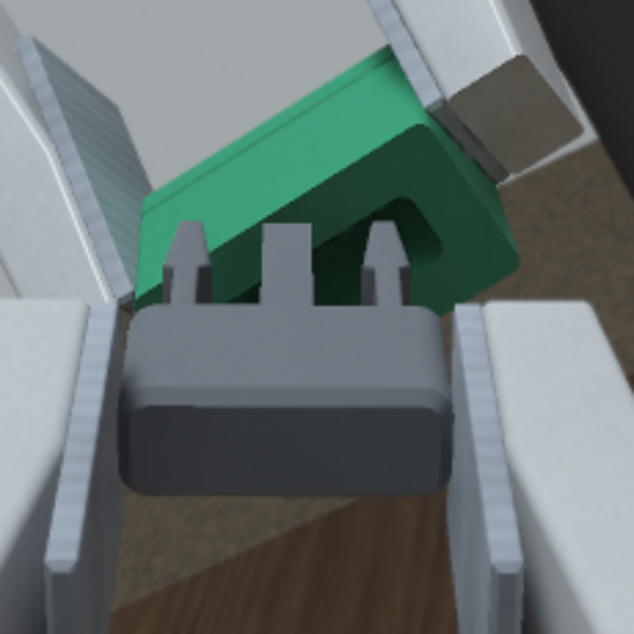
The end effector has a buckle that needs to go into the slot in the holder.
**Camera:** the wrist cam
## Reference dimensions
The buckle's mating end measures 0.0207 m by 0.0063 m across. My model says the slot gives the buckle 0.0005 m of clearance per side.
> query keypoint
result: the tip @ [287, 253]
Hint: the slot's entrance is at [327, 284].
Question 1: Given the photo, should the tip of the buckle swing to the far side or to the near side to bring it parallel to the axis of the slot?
far side
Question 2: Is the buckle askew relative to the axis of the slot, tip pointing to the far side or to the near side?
near side
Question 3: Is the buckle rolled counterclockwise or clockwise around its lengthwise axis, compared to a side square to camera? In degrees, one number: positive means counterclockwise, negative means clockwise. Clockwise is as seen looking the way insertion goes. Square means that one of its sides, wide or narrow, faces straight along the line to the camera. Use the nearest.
0
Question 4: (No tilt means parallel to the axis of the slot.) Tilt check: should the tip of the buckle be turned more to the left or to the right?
left
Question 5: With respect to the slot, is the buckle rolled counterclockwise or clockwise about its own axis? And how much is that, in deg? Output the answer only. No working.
34° clockwise
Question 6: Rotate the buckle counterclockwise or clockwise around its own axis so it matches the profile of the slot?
counterclockwise
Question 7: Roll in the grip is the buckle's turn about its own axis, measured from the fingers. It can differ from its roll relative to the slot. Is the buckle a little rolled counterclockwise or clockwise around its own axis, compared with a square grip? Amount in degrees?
0°
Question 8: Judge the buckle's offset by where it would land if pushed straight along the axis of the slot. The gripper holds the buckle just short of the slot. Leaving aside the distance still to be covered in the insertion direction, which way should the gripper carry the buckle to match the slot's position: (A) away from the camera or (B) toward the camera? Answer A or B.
A
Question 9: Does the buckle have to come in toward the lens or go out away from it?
out
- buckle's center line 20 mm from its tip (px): [286, 371]
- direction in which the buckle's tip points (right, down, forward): [-0.01, -0.35, 0.94]
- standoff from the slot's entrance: 7.5 mm
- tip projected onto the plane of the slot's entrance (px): [284, 218]
